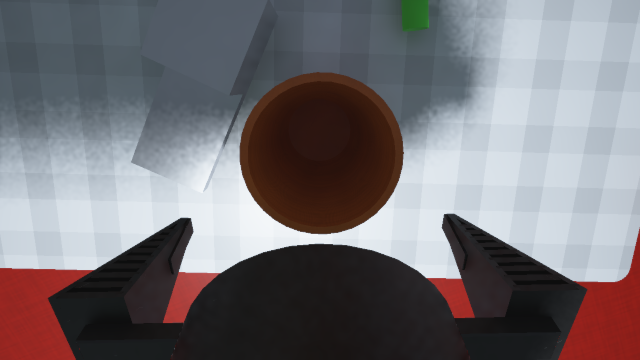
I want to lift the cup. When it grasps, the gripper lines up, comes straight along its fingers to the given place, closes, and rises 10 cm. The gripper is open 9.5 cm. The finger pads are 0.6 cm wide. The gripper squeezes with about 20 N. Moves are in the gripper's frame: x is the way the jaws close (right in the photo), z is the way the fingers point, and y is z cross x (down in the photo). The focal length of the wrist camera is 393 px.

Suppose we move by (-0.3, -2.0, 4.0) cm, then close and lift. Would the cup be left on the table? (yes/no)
no

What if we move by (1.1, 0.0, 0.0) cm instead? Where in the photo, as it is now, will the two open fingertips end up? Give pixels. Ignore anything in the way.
(221, 224) and (471, 220)

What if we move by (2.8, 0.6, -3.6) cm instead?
(254, 305) and (562, 300)

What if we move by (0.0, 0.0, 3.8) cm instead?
(215, 177) and (419, 174)

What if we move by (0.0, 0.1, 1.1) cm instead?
(200, 211) and (433, 208)
